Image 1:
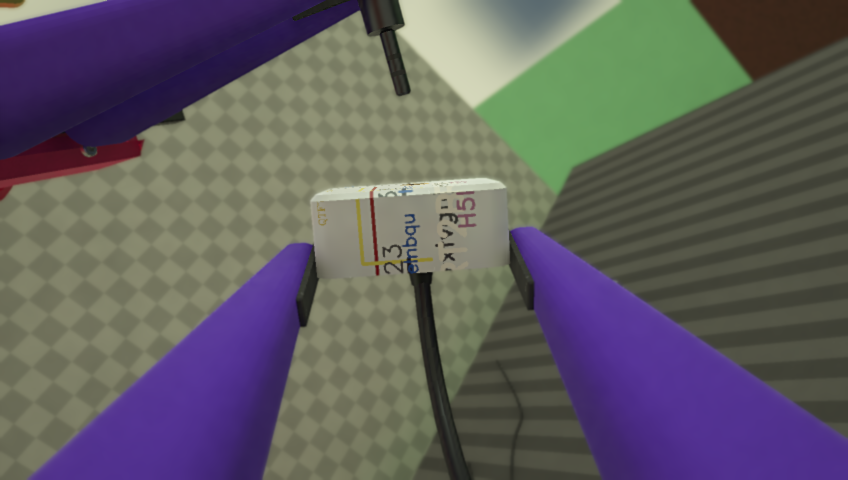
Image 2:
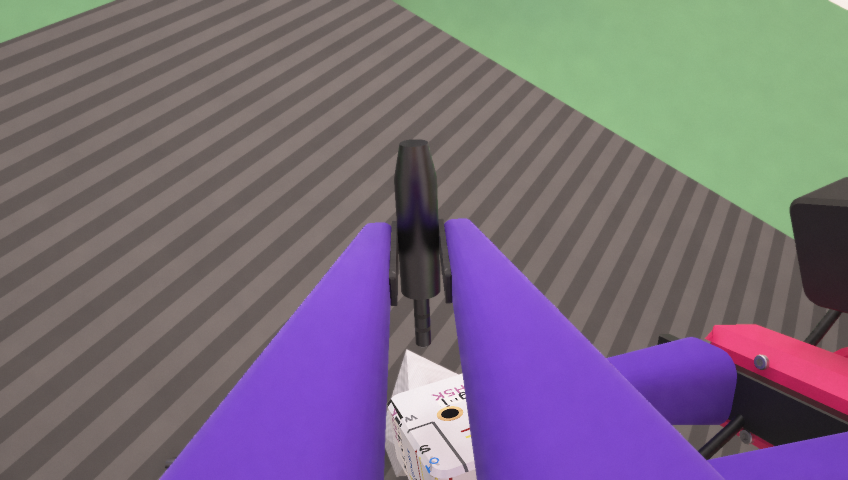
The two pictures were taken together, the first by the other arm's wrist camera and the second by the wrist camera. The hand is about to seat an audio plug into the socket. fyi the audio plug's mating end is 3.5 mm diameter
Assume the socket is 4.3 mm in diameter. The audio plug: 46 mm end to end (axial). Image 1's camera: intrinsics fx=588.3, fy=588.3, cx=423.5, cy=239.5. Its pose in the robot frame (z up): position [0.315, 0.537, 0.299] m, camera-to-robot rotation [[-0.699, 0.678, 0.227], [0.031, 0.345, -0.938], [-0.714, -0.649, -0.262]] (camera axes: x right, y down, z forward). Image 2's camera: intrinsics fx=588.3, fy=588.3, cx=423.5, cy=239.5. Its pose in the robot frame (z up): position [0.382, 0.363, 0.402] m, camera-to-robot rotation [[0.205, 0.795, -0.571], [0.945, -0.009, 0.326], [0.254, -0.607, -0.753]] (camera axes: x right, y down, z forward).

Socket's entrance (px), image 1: (414, 184)
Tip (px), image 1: (404, 95)
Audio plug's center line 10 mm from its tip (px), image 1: (391, 49)
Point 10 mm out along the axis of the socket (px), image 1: (411, 137)
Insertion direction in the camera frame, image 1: [0.07, 0.99, 0.14]
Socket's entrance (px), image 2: (449, 413)
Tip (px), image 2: (423, 344)
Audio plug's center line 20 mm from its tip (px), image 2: (419, 264)
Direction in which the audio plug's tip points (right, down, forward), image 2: [0.04, 0.91, 0.41]
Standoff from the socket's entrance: 19.3 mm
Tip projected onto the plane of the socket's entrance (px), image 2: (435, 420)
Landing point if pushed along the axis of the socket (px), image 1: (410, 183)
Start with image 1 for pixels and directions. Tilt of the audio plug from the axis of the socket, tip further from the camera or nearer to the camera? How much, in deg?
2.5 degrees further
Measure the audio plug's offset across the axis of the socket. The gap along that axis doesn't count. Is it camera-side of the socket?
No.
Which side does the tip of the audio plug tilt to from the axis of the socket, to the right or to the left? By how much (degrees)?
11.7 degrees right
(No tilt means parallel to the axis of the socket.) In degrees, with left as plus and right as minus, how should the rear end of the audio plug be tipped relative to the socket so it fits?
-11.7°
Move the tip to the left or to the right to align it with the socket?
Right
